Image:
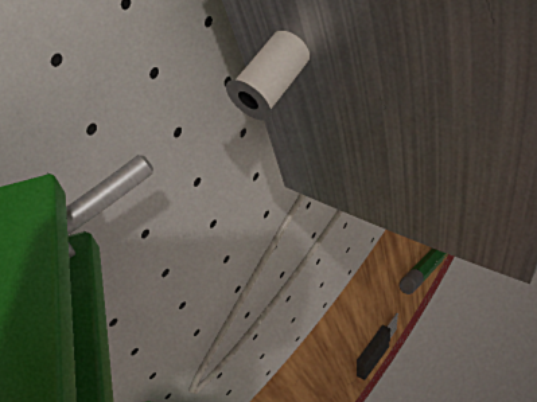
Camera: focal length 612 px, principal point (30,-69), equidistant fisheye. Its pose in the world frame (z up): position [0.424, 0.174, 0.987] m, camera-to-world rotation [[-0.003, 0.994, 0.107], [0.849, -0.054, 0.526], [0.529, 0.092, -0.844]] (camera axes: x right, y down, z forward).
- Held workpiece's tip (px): (148,162)
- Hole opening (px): (248,100)
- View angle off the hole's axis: 63 degrees
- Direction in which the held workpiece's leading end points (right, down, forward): [0.82, -0.54, 0.20]
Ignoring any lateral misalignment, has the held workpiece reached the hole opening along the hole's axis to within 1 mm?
No
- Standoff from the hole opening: 1.88 cm
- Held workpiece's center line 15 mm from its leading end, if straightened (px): (82,227)
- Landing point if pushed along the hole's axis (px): (219,85)
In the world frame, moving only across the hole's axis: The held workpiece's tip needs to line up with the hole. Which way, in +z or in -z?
+z
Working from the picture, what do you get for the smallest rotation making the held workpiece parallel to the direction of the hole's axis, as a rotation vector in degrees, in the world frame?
[-11, -7, -1]
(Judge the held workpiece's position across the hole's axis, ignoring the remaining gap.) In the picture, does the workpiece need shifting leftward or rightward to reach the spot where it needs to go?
It needs shifting rightward.
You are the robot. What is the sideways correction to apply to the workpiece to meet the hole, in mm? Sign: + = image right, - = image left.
+5.5 mm
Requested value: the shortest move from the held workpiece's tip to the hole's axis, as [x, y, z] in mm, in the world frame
[1.2, 0.7, 6.0]
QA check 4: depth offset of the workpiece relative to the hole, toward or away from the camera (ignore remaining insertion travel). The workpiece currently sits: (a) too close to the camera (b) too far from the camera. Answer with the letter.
b
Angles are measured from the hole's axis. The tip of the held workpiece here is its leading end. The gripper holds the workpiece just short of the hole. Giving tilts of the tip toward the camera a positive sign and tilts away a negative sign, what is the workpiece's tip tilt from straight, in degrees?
+9°
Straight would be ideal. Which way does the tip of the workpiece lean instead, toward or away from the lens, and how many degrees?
Toward the lens, 9°
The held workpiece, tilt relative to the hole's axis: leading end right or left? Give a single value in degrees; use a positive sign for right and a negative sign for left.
9
